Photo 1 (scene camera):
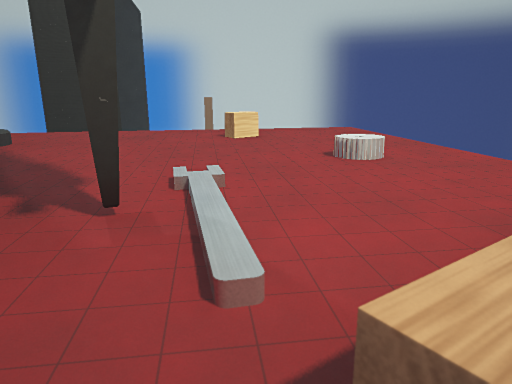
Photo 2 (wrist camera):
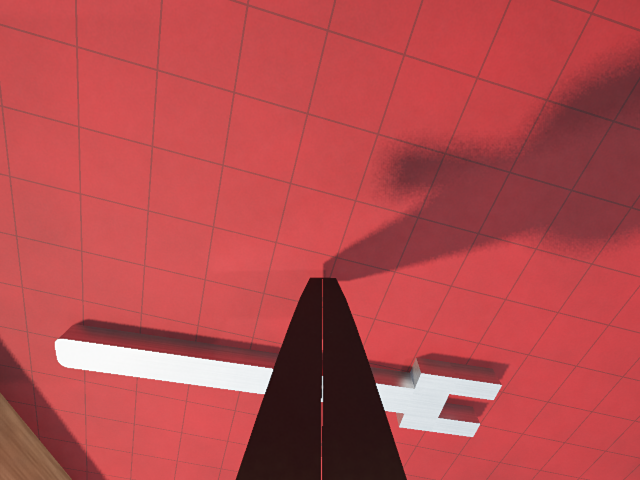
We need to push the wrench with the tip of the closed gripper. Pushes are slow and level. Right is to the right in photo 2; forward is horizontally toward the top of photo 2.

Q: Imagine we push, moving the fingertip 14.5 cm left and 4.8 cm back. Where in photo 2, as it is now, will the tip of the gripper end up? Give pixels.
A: (17, 368)

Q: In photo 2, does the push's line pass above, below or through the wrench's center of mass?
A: Above it

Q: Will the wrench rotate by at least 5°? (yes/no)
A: yes

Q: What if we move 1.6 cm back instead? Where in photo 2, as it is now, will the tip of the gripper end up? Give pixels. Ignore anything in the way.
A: (322, 315)

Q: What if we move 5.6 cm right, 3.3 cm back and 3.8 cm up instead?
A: (480, 422)

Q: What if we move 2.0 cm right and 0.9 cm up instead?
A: (374, 297)
